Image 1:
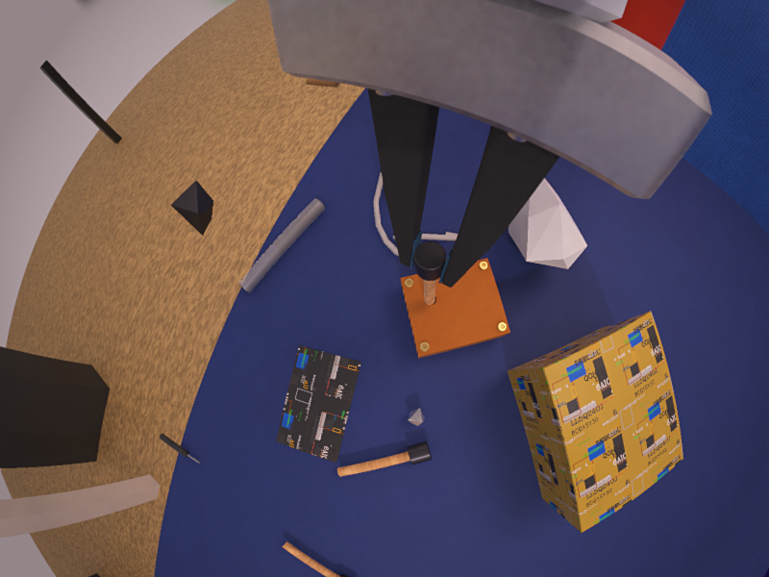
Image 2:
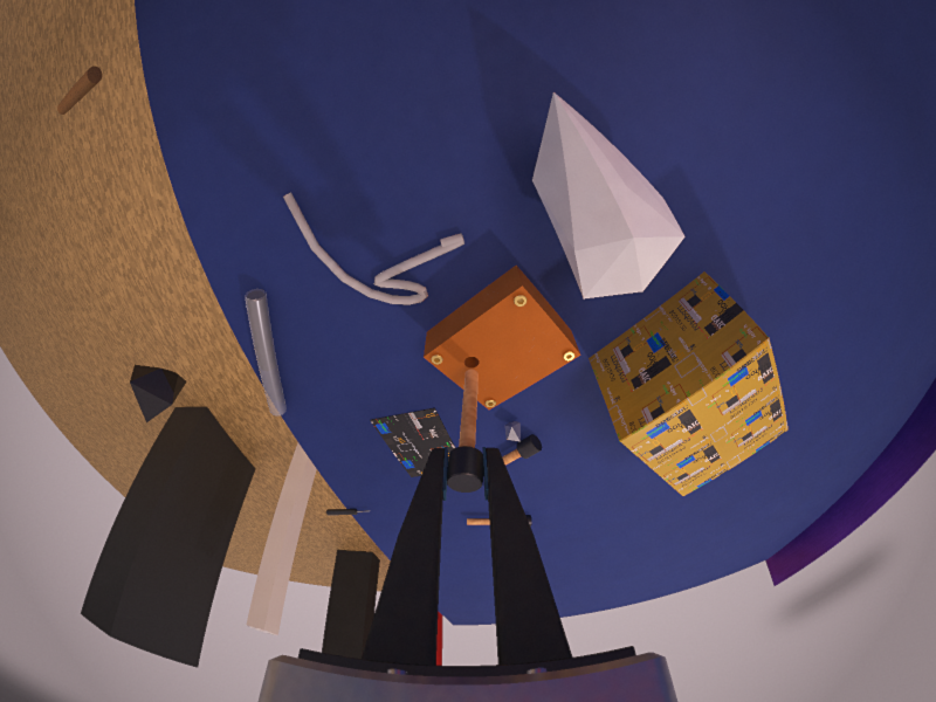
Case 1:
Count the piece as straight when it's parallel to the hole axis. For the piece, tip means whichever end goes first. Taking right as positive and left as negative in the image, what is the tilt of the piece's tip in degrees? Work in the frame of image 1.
2°
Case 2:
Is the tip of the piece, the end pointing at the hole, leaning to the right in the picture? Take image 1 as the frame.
Yes
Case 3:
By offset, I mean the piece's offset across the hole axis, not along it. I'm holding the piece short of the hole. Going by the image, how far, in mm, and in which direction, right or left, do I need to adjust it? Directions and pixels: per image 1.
1.3 mm, right
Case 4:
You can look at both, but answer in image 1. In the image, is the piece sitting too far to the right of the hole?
No
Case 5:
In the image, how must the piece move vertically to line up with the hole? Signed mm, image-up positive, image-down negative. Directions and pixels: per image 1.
+2.3 mm
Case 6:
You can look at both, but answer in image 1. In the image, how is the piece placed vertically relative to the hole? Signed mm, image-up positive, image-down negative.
-2.3 mm
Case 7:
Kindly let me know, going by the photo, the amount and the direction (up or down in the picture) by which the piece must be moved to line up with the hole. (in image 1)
Up, 2.3 mm
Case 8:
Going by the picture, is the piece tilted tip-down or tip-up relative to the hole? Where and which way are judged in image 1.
tip-down
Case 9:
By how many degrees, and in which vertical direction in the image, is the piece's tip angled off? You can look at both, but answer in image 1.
3° down
